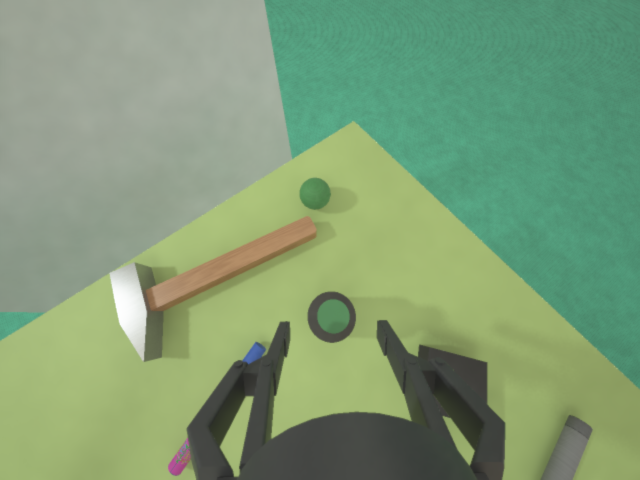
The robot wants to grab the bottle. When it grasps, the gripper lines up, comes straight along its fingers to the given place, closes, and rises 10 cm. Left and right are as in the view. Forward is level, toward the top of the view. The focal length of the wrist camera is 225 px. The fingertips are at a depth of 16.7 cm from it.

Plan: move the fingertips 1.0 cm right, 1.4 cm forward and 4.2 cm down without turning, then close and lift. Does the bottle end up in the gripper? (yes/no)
yes

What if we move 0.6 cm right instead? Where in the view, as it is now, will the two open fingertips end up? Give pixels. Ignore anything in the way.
(298, 330) and (384, 328)

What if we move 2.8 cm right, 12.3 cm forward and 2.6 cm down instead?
(325, 200) and (387, 199)
